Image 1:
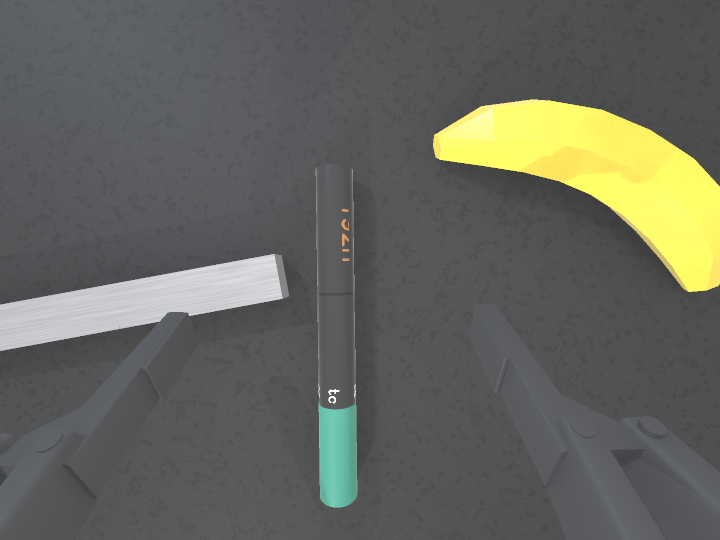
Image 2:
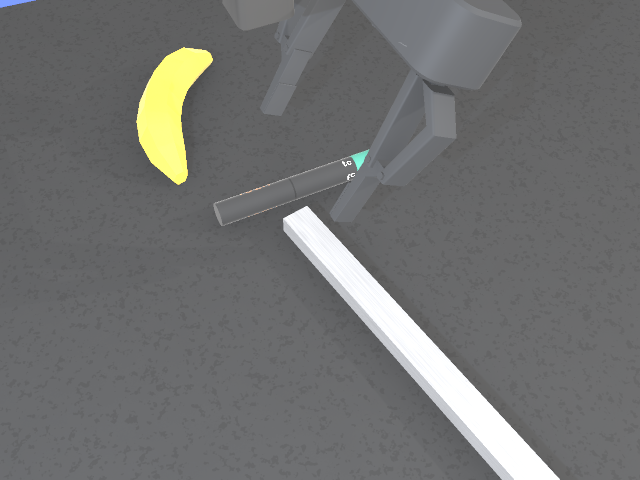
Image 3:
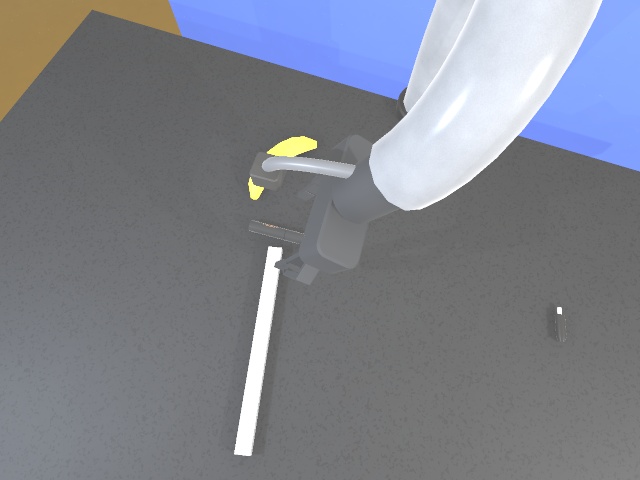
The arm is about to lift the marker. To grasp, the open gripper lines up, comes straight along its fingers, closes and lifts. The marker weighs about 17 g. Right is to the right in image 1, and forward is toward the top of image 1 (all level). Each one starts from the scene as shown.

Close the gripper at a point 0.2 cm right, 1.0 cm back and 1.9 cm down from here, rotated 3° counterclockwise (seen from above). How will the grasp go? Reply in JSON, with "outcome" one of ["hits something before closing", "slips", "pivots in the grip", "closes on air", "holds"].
{"outcome": "holds"}

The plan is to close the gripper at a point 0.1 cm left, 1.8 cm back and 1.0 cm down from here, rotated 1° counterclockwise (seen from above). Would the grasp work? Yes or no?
No

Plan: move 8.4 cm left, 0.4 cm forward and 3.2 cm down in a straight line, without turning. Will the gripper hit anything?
Yes

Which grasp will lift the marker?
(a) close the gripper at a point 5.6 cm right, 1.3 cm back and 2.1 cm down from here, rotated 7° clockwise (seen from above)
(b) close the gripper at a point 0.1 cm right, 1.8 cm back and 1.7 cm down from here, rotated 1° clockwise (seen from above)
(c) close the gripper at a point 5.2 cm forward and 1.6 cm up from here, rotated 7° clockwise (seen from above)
(b)

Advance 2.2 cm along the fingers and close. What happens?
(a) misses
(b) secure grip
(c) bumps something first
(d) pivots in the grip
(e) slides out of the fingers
c

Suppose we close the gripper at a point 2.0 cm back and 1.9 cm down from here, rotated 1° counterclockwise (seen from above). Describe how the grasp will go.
It's held firmly, and lifts cleanly.
